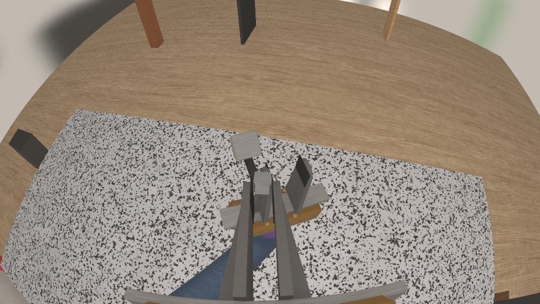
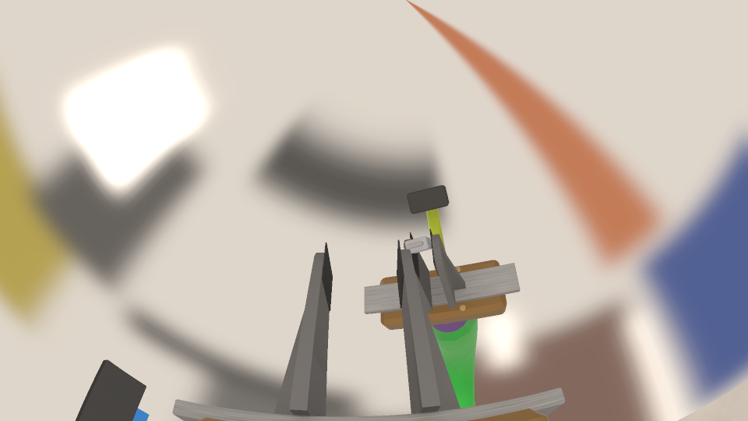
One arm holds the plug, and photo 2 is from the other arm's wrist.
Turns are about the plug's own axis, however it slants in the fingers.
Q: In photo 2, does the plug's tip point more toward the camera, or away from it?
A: toward
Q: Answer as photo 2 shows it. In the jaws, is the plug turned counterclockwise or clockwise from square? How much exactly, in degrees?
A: counterclockwise, 6°
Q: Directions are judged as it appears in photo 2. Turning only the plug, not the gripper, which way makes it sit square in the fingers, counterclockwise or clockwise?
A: clockwise
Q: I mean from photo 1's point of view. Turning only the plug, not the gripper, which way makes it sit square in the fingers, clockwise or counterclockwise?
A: counterclockwise
